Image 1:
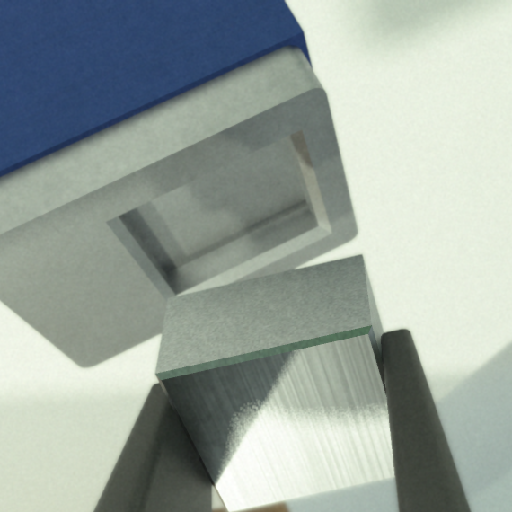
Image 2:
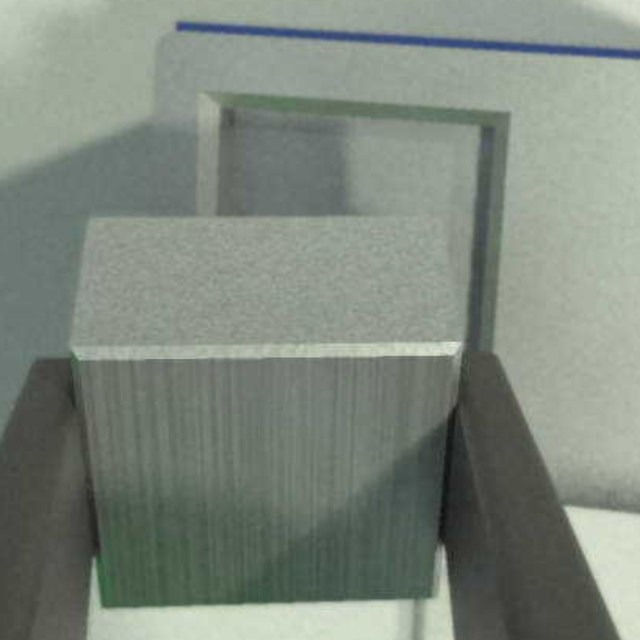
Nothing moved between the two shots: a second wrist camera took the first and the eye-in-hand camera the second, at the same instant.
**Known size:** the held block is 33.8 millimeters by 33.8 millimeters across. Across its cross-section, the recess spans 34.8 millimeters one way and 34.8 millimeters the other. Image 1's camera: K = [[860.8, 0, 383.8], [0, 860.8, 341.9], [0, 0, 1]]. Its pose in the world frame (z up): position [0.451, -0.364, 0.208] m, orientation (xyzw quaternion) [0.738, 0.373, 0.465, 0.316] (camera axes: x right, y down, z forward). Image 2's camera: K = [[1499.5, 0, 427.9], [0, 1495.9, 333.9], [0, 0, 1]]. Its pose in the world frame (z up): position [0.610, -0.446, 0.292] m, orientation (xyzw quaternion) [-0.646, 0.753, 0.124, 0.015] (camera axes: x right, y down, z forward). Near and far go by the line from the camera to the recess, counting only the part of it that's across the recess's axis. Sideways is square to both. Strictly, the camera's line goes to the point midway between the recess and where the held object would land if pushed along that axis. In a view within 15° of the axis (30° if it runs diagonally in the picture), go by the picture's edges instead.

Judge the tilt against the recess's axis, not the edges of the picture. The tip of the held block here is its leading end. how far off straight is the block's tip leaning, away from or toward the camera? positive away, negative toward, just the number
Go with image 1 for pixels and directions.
+29.5°
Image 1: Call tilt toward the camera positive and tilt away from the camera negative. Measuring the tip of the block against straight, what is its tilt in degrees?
-29.5°
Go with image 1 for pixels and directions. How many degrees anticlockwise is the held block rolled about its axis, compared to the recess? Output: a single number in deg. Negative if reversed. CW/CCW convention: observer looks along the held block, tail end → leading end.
-1.0
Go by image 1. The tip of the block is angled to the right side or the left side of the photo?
It is angled to the right side.
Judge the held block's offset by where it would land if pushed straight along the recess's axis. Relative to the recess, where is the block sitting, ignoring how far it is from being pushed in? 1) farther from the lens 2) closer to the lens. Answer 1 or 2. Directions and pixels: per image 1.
2
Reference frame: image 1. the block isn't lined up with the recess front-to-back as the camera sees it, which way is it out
forward, toward the camera
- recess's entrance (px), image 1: (231, 228)
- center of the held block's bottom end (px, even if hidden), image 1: (292, 347)
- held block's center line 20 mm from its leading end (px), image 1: (293, 425)
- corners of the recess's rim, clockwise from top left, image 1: (120, 222), (294, 140), (322, 233), (179, 302)
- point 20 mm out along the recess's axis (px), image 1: (272, 308)
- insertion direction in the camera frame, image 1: [-0.45, -0.81, 0.37]
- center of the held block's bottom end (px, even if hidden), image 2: (268, 346)
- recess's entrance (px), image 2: (344, 258)
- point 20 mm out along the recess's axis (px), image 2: (301, 279)
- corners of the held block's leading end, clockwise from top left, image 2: (98, 219), (431, 218), (414, 455), (122, 461)
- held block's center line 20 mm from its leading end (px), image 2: (270, 481)
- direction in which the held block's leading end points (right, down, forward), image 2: [-0.09, -0.63, 0.77]
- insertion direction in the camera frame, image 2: [0.18, -0.17, 0.97]
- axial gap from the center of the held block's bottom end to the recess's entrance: 31.7 mm
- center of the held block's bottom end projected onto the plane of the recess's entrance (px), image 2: (341, 301)
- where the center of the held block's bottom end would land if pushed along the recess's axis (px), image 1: (225, 214)
